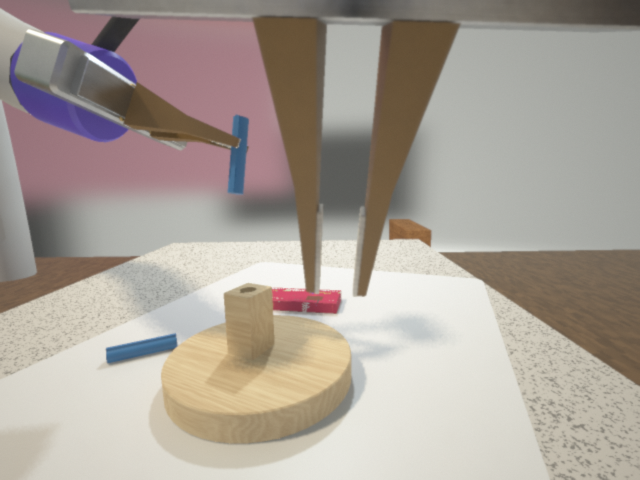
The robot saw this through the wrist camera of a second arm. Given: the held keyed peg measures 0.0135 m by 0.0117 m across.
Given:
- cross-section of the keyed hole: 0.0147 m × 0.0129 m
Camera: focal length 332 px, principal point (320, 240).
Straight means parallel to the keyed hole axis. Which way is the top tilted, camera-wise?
Away from the camera.

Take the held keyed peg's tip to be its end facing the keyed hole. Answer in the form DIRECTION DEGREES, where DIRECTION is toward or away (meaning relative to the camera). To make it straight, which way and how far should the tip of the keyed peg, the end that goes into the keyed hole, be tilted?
away 7

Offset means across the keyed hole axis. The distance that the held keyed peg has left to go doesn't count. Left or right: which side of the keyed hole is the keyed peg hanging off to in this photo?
left

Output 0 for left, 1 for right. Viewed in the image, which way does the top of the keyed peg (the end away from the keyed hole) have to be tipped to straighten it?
0
